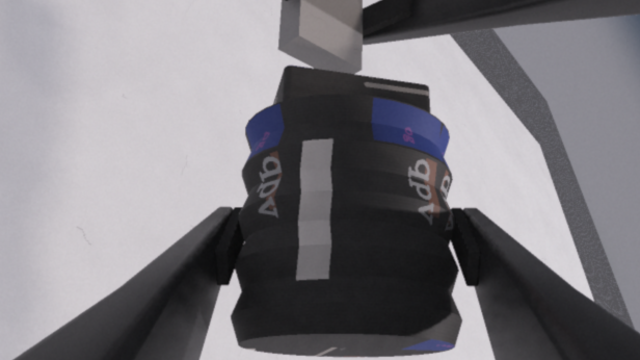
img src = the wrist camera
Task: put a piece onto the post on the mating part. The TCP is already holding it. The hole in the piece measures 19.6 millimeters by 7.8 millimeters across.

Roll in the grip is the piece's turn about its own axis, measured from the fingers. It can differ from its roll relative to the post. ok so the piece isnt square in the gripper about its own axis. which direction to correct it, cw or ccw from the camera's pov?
ccw

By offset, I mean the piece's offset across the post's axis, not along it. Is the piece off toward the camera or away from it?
toward

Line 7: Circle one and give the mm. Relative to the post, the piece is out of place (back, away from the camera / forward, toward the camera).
Forward, toward the camera, 3 mm

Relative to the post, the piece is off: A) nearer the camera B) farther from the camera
A

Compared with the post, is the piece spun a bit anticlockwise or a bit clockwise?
anticlockwise

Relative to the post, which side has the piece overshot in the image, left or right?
Right

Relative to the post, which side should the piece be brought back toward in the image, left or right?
Left
